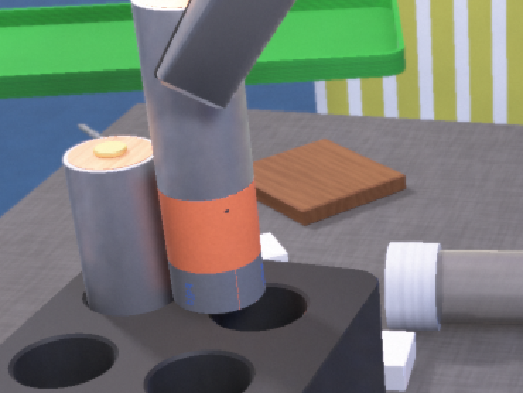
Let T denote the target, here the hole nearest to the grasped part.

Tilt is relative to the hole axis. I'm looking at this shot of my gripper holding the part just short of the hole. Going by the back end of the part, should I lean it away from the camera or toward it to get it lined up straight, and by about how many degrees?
Away from the camera, 1.7°
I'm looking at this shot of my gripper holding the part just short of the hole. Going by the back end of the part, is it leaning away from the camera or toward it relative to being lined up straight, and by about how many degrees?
Toward the camera, 1.7°
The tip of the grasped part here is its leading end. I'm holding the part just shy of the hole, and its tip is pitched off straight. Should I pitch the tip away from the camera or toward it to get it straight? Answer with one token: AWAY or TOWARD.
TOWARD
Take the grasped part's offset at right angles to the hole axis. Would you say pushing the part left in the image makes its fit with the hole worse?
Yes
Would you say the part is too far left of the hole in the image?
Yes
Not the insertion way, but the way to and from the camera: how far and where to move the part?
5.4 mm closer to the camera
